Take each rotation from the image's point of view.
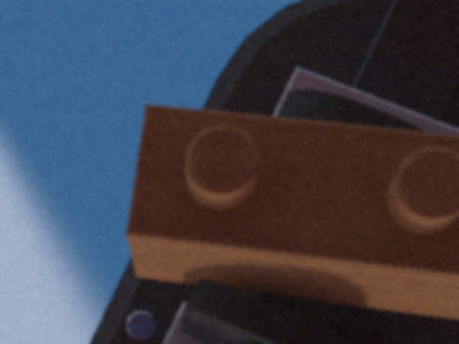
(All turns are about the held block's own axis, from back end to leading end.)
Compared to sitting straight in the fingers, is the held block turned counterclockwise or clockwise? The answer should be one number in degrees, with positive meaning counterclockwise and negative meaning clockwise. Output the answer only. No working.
17
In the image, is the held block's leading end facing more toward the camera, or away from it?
Toward
